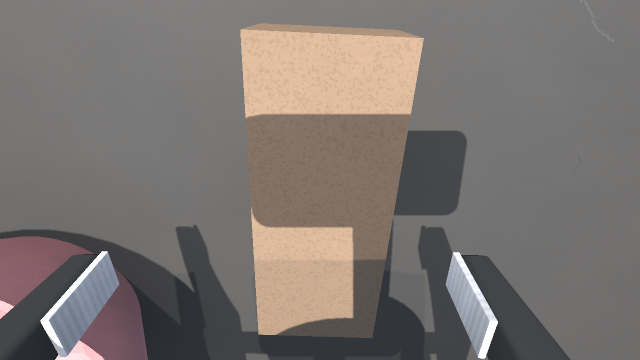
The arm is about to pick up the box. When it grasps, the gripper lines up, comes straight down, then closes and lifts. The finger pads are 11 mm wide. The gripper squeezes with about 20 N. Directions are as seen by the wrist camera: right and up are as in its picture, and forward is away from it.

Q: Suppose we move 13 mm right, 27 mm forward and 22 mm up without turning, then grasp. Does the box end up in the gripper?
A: Yes

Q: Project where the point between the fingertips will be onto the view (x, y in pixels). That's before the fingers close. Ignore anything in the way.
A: (329, 183)

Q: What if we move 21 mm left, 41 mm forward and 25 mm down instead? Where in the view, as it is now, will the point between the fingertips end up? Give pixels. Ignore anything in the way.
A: (238, 304)

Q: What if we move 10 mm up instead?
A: (281, 228)
